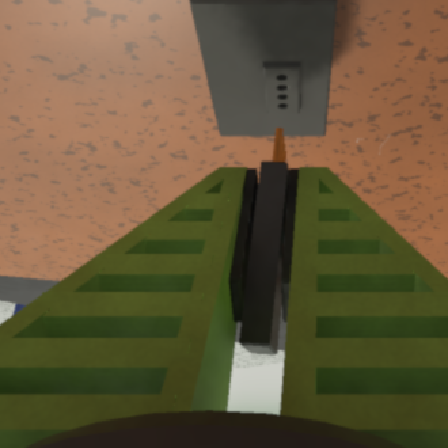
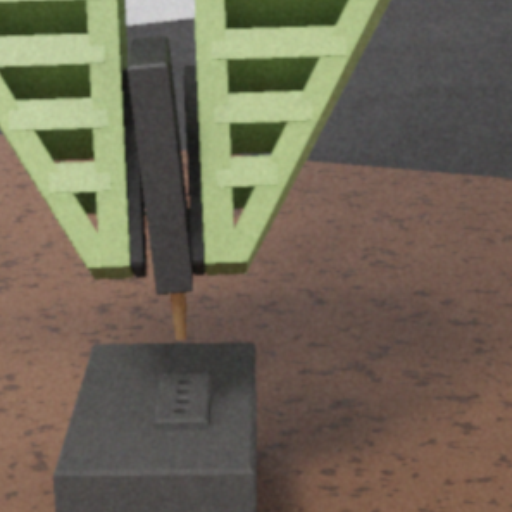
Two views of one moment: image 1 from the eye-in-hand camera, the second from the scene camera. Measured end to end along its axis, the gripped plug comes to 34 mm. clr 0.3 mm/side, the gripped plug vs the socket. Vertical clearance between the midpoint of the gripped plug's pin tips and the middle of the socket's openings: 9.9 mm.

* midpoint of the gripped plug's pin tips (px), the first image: (281, 140)
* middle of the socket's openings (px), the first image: (282, 92)
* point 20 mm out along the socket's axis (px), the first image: (280, 193)
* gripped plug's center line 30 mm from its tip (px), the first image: (262, 319)
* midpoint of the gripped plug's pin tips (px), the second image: (181, 322)
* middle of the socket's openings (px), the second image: (183, 395)
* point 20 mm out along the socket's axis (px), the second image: (179, 244)
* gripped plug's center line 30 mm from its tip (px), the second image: (153, 87)
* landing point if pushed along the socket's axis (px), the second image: (183, 396)
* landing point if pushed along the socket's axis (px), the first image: (282, 93)

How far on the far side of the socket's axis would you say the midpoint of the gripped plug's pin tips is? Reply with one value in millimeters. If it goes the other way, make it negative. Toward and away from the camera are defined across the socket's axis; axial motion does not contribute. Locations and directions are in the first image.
0.3

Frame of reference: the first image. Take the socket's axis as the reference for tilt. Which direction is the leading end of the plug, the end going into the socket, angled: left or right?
right

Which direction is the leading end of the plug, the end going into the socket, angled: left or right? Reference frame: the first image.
right

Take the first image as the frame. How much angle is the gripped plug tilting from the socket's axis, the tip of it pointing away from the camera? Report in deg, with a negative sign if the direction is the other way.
-4

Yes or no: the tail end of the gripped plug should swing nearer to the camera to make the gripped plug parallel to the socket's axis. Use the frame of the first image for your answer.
yes
